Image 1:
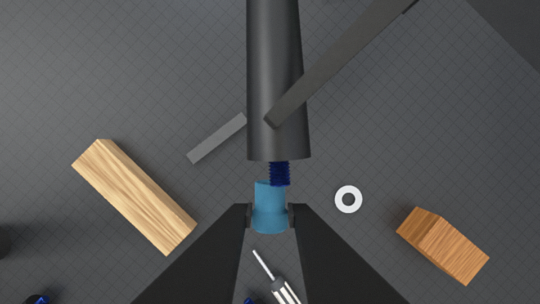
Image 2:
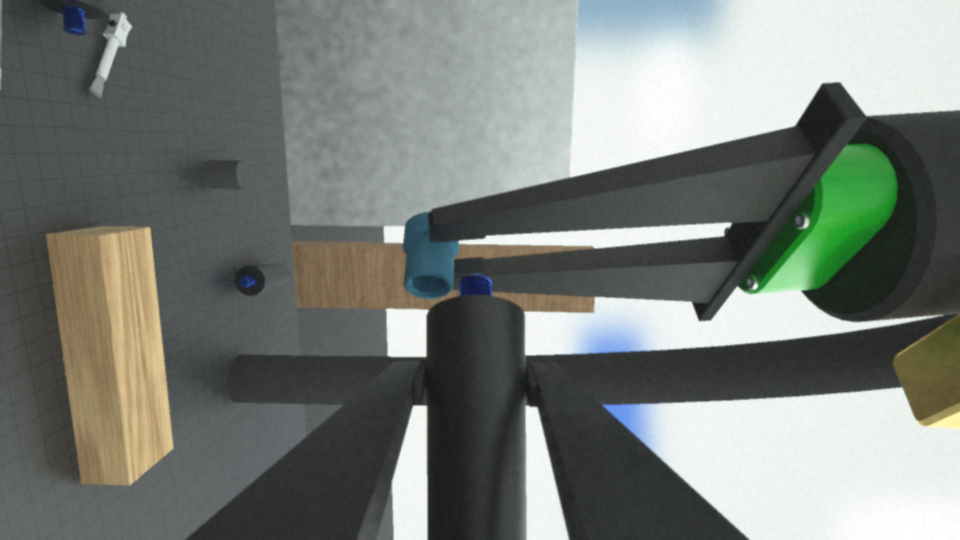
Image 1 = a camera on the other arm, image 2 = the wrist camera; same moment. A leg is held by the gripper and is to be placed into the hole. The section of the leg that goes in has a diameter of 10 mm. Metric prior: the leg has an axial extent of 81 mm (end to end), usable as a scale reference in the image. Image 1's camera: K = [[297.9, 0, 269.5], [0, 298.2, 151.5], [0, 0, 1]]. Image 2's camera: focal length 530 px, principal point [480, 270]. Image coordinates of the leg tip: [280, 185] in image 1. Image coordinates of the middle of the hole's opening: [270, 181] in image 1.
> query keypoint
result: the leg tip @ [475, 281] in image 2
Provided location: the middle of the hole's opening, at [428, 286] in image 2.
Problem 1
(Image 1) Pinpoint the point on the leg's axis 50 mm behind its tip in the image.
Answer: [275, 72]
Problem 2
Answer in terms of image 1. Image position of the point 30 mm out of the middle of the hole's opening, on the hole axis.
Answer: [269, 121]
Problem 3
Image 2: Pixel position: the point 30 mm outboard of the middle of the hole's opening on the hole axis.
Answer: [422, 378]
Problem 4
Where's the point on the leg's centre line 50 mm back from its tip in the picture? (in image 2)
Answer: [476, 452]
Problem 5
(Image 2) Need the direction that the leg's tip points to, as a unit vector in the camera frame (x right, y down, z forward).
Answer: [-0.01, -0.85, 0.52]
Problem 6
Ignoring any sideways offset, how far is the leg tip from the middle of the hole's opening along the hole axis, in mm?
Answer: 1.0 mm
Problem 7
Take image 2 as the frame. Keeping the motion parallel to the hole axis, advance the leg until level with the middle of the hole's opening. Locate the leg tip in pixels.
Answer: [475, 279]
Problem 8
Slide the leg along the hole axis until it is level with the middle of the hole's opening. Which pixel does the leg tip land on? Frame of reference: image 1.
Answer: [280, 187]
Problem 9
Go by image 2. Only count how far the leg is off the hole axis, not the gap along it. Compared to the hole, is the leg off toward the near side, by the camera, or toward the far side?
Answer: Toward the near side, 5.3 mm.
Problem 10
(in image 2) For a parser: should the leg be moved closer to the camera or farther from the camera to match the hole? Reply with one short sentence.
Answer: It should be moved farther from the camera.
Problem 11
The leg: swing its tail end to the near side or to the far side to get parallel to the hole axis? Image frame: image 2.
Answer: Near side
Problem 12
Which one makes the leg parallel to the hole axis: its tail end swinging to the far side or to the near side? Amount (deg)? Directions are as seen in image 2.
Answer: Near side, 2.6°
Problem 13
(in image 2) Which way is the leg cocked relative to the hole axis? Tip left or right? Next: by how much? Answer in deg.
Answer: Left, 0.6°
